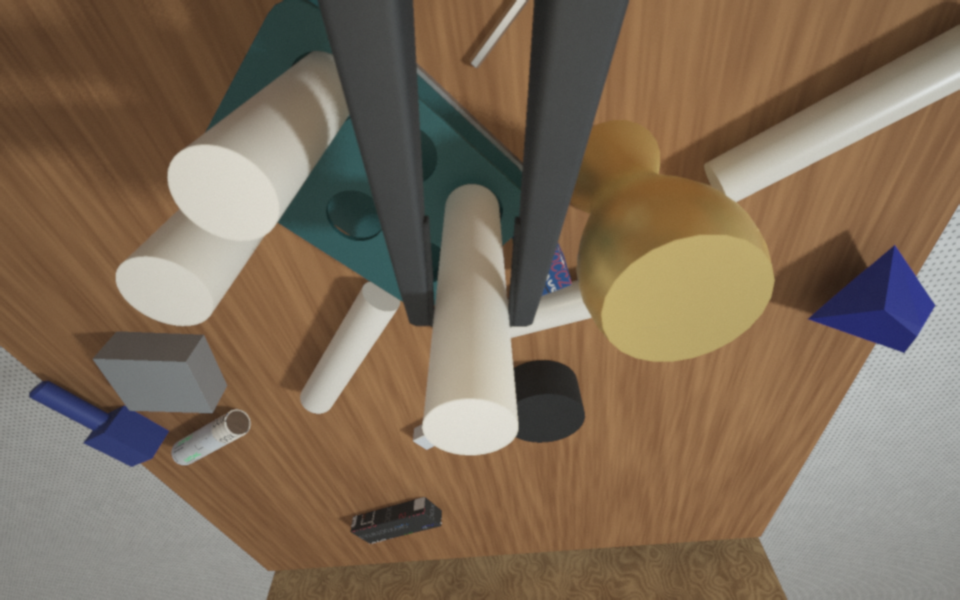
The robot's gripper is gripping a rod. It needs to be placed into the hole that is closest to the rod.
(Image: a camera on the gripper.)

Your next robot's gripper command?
Move the rod 0.9 mm right and 3.3 mm farther from the camera. Then slide it straight in.

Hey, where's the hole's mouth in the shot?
(474, 211)

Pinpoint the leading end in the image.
(472, 209)

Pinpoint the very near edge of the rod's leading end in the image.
(472, 184)

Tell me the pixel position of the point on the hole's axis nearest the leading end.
(474, 216)

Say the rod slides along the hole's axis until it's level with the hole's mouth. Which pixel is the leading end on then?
(472, 205)
